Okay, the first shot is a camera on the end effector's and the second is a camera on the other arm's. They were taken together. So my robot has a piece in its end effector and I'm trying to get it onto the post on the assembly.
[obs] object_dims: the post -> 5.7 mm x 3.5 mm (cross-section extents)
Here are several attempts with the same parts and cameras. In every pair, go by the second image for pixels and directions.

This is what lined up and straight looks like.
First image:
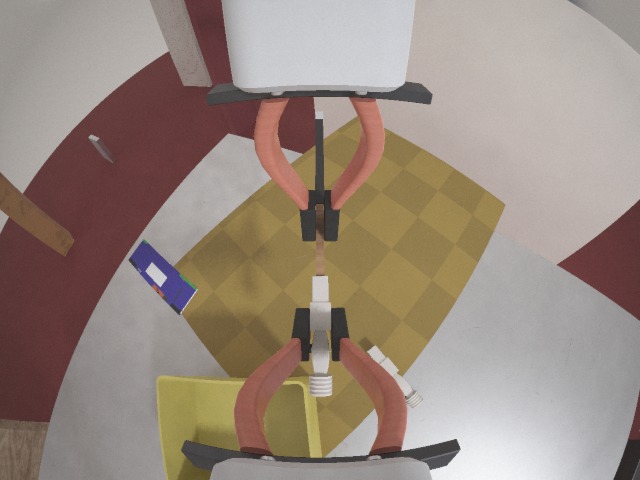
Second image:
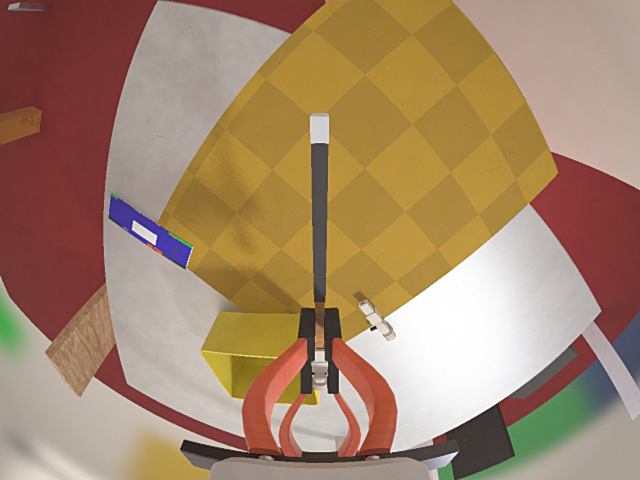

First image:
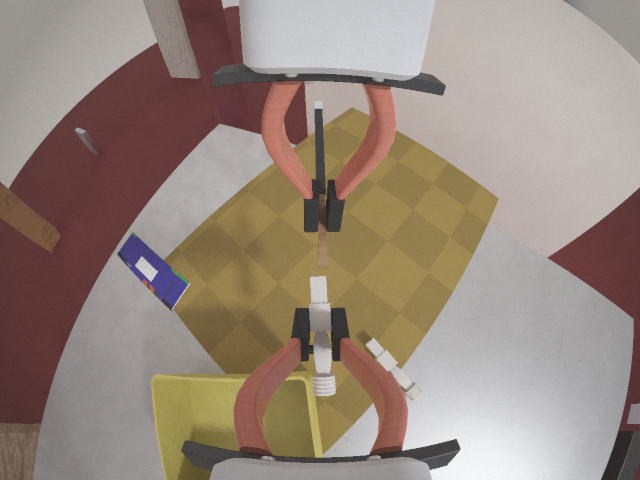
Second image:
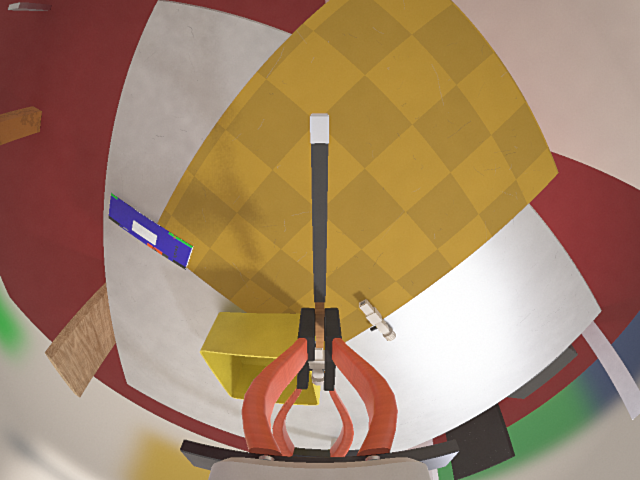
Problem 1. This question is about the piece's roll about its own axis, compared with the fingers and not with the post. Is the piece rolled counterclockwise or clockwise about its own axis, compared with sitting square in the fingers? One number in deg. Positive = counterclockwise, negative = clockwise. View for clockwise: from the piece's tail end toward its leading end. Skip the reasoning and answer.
0

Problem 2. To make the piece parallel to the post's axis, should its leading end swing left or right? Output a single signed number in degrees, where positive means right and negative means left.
2

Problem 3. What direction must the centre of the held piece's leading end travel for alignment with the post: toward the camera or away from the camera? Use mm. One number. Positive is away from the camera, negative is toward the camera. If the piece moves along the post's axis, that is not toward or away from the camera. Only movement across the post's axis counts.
-4

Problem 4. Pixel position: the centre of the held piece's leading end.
[315, 345]

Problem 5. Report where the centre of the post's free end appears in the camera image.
[319, 346]

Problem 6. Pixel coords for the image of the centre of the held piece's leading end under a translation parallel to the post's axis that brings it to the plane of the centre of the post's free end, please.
[315, 341]

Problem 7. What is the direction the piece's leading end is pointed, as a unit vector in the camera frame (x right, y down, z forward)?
[-0.04, -0.79, -0.61]

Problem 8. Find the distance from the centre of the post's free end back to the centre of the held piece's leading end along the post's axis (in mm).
5 mm

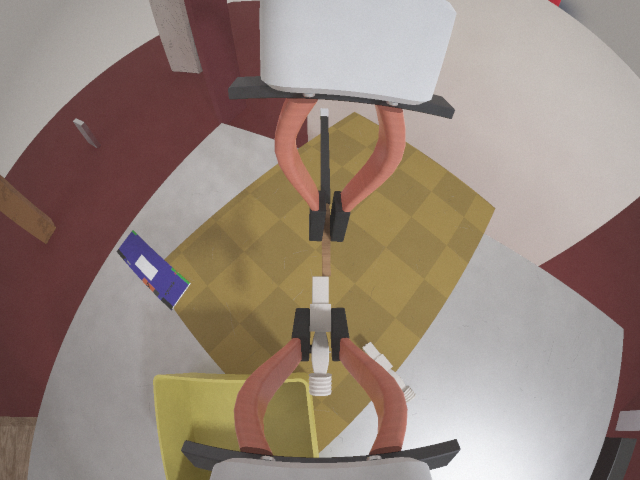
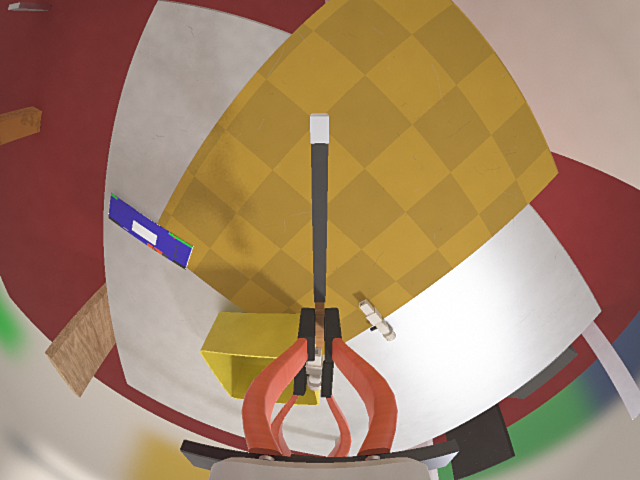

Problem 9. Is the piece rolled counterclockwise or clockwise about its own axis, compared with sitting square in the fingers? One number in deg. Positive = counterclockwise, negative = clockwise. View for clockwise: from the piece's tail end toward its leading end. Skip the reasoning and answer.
0

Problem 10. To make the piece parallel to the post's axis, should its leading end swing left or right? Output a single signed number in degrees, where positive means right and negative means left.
0

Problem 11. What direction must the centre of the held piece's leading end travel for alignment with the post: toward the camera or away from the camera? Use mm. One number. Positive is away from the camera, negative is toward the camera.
4

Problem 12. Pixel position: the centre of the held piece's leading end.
[314, 351]

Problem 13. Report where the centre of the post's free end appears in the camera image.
[319, 346]

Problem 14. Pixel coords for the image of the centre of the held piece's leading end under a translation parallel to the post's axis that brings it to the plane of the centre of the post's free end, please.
[314, 350]

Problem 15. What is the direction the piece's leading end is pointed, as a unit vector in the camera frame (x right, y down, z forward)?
[0.00, -0.79, -0.61]

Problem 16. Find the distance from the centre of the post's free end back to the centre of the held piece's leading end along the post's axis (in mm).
2 mm

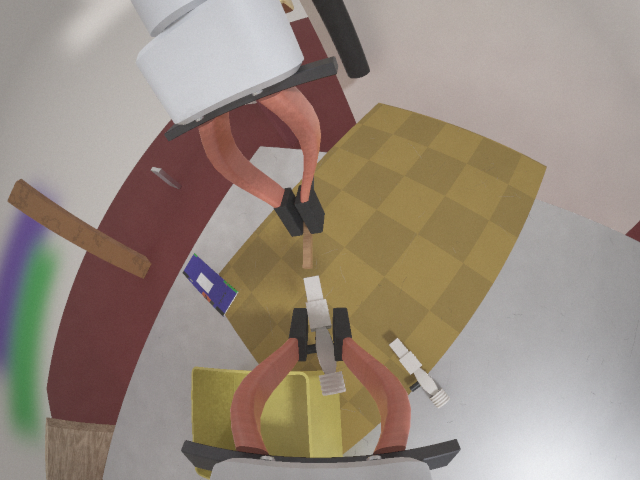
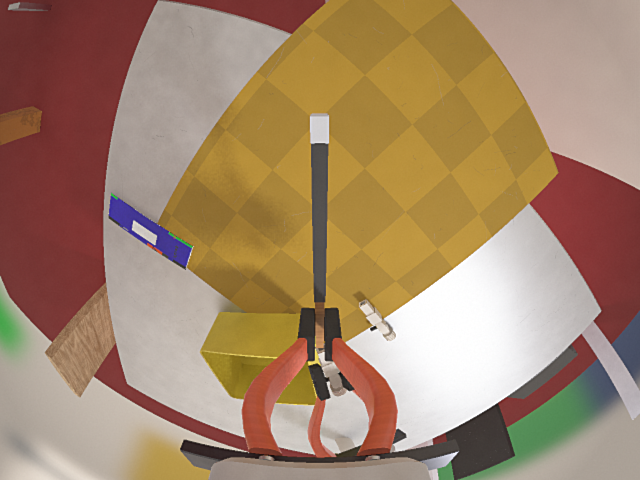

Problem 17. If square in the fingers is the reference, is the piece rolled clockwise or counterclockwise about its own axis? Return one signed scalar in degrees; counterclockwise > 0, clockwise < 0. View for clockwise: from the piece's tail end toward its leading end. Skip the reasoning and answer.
1

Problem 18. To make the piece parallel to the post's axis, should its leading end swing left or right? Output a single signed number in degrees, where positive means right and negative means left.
13

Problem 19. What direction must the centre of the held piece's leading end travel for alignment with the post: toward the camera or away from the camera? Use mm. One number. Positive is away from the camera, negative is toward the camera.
-3

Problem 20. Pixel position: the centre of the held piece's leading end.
[322, 348]

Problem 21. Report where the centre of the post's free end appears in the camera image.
[319, 346]

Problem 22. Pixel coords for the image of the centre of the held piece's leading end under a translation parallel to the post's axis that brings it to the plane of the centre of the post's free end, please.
[322, 343]

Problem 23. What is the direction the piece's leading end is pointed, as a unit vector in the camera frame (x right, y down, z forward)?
[-0.23, -0.85, -0.47]

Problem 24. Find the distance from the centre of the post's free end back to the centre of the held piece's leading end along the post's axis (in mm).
7 mm

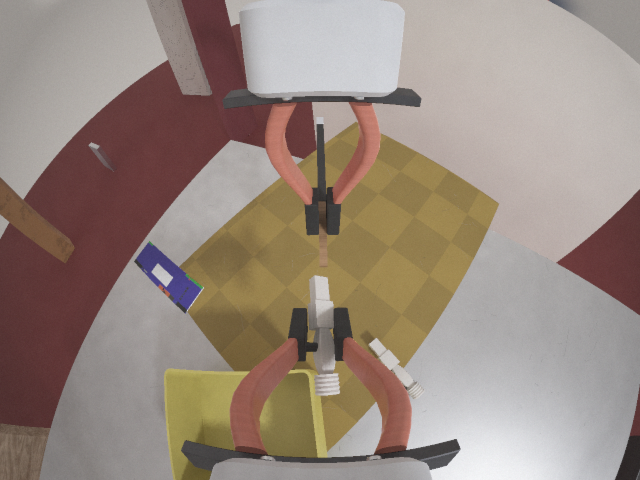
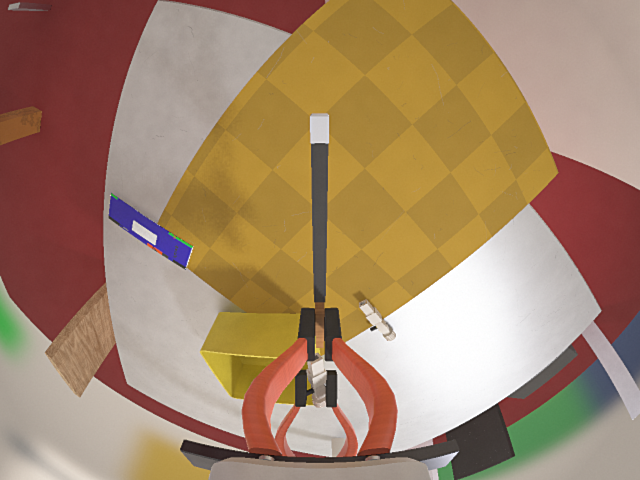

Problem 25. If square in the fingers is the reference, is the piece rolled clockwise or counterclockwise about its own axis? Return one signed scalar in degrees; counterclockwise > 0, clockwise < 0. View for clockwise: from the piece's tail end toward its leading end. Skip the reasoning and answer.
-30

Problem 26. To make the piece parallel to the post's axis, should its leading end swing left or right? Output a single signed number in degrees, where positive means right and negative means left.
3

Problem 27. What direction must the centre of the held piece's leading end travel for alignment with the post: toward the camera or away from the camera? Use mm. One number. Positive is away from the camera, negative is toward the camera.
5

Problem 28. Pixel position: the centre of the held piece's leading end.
[314, 358]

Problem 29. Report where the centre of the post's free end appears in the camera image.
[319, 346]

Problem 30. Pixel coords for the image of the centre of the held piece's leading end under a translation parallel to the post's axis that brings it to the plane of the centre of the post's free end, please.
[314, 351]

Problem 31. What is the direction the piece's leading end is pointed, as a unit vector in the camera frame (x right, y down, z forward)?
[-0.06, -0.89, -0.44]

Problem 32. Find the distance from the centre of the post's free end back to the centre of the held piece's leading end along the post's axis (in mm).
10 mm
